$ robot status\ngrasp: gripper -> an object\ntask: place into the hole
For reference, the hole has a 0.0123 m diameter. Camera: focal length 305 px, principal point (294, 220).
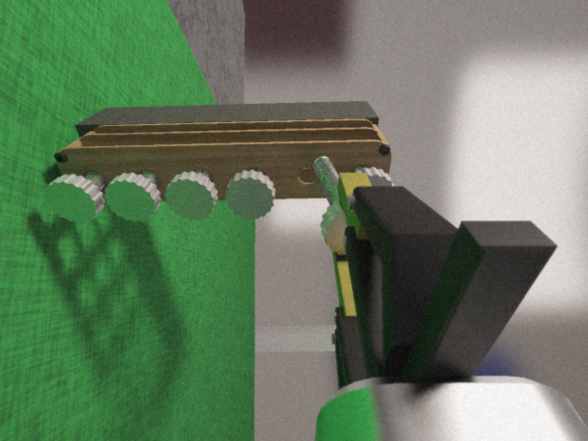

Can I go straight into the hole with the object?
Not yet. Tilt the object's tail end 8° to the left and 3° toward the viewer, pivoting on its tip. Shift the object 9.6 mm to the left and 8.2 mm away from the viewer. Then push it straight in.
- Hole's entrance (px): (308, 176)
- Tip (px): (321, 164)
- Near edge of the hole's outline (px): (306, 167)
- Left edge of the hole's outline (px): (298, 177)
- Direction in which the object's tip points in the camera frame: [-0.15, -0.59, 0.79]
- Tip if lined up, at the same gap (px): (308, 178)
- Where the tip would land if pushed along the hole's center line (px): (321, 162)
